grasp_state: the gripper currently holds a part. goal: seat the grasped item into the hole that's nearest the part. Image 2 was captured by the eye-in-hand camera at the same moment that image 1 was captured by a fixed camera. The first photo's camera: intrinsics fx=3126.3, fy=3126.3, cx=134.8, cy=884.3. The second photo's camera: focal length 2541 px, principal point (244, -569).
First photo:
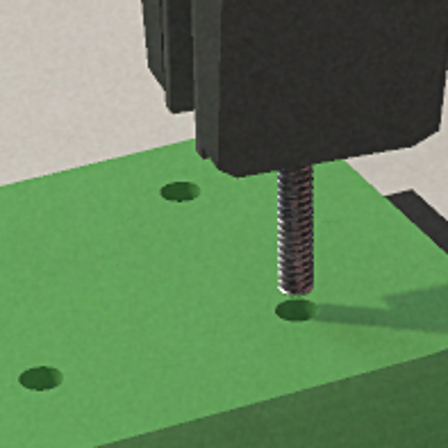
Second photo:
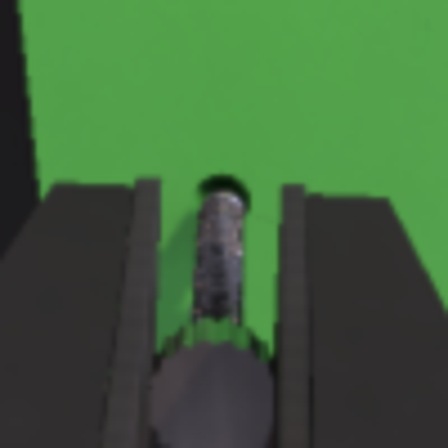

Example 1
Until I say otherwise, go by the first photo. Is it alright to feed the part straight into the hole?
Yes. It's lined up and straight, so guide it straight in.
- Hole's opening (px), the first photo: (297, 310)
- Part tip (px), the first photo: (296, 288)
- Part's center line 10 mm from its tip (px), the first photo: (295, 177)
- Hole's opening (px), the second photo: (221, 201)
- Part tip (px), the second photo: (220, 214)
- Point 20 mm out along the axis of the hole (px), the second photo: (212, 360)
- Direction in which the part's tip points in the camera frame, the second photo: [0.01, -0.13, 0.99]
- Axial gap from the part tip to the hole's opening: 2.0 mm
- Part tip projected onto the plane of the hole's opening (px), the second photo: (221, 199)
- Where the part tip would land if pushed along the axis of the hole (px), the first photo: (296, 310)
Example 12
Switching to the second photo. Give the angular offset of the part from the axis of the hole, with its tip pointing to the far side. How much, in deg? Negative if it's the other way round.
0
